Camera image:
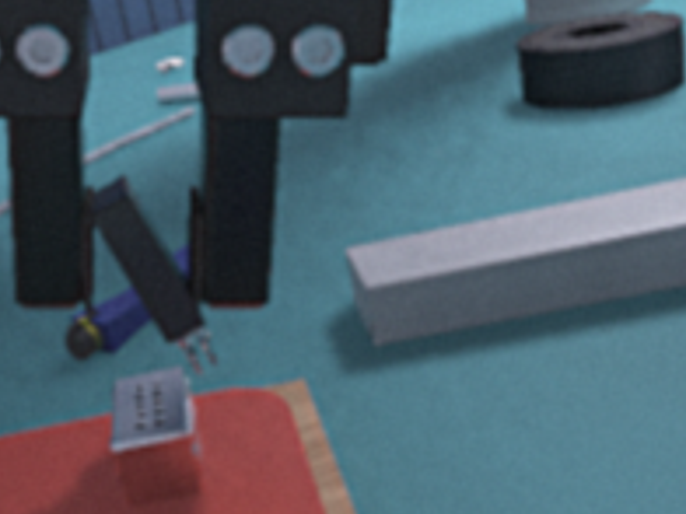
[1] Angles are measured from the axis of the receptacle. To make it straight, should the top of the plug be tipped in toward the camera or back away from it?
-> It should be tipped 3 degrees in toward the camera.
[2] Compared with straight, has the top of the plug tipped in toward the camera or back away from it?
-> It has tipped 3 degrees back away from the camera.
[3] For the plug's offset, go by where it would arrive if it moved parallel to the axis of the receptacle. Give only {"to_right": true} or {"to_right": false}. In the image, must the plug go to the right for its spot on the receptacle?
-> {"to_right": false}
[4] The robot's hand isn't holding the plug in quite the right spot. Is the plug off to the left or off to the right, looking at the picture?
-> It's off to the right.
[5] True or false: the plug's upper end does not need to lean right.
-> false
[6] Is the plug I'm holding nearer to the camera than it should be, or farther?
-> It's farther than it should be.
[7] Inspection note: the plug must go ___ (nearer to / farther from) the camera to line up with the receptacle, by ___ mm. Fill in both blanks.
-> Nearer to, 5.6 mm
